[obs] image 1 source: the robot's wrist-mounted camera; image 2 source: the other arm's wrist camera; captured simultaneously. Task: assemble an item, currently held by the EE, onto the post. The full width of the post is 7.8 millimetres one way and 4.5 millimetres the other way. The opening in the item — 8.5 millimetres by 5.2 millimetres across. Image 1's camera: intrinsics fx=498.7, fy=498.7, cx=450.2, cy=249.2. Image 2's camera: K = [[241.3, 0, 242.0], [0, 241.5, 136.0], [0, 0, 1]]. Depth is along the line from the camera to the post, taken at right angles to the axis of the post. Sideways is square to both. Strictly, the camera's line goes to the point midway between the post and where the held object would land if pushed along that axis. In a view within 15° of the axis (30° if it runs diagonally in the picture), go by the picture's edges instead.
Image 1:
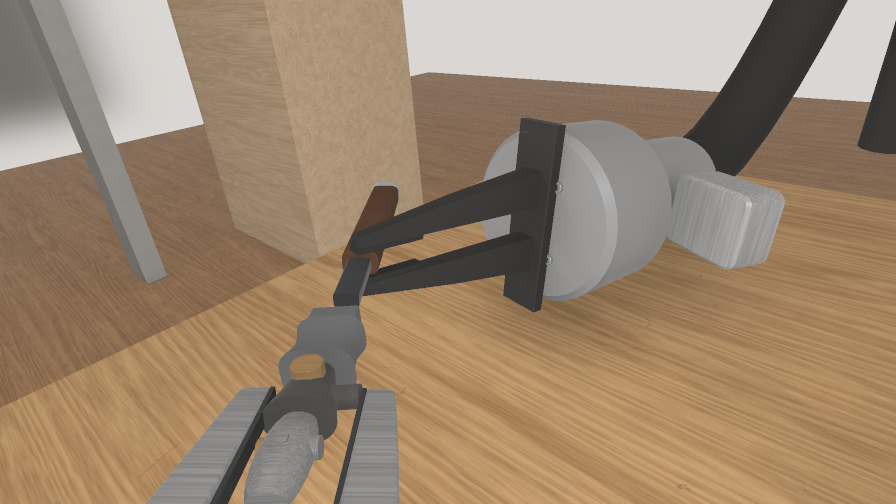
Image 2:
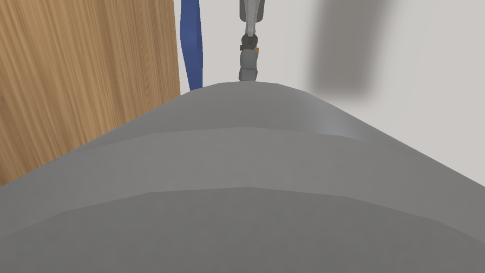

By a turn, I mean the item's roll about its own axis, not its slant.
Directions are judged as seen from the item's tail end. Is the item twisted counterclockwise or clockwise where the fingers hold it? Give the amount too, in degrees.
5° counterclockwise
